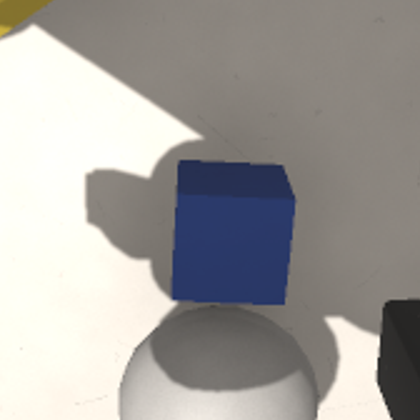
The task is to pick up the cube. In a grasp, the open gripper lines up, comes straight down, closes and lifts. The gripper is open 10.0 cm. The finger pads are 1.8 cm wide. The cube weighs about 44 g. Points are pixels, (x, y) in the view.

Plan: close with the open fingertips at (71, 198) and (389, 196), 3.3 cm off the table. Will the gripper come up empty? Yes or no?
No
